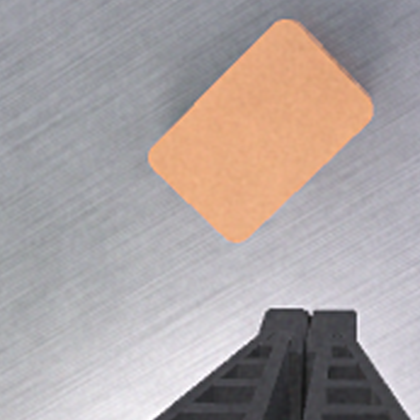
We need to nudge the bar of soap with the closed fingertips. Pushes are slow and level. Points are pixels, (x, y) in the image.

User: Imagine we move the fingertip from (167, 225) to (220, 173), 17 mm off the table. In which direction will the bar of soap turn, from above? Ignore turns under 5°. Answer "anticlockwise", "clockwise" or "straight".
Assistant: straight
